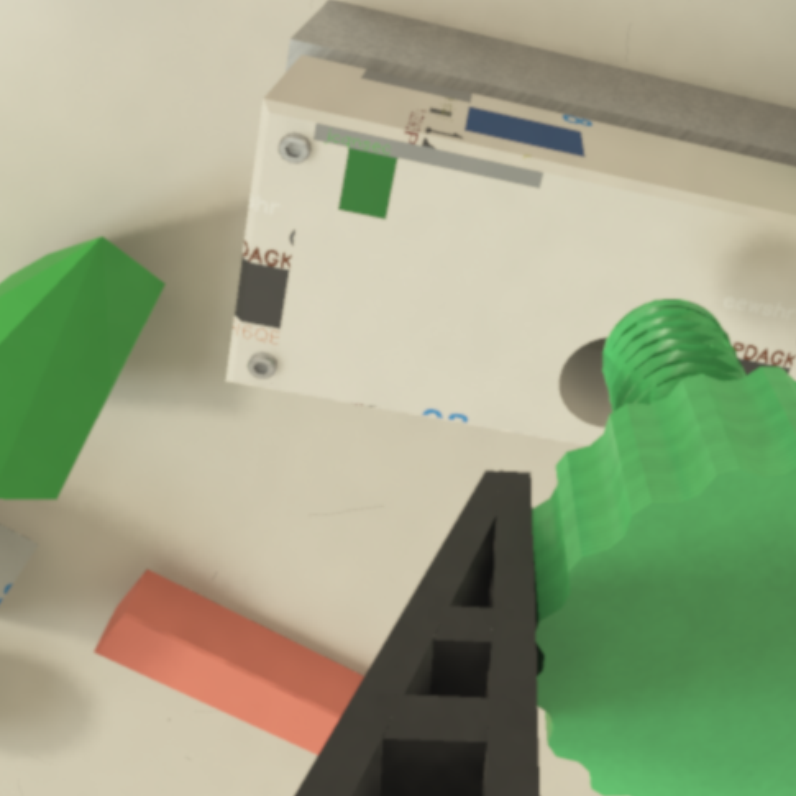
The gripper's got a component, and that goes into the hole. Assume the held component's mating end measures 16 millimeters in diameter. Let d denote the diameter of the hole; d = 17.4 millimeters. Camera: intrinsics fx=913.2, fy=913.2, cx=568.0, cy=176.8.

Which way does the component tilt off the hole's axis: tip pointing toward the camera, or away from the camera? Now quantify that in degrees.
away, 0.4°
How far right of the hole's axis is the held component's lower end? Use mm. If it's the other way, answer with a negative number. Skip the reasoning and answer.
+7.8
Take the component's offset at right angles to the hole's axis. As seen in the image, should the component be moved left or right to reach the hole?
Left
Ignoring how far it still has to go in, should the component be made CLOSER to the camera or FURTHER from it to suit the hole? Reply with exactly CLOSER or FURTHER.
FURTHER
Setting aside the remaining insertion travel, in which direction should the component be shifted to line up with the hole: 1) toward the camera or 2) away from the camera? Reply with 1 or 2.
2
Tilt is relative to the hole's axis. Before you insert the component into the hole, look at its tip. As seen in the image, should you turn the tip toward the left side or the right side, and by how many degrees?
The right side, 3.3 degrees
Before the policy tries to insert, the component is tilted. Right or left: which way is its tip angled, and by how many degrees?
Left, 3.3 degrees
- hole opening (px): (613, 383)
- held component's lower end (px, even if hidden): (664, 351)
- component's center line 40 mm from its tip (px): (757, 616)
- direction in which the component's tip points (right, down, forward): [-0.09, -0.37, 0.92]
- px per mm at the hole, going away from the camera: 5.3
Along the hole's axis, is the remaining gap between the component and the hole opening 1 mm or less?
no
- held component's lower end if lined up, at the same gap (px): (630, 497)
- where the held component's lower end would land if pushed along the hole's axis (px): (641, 254)
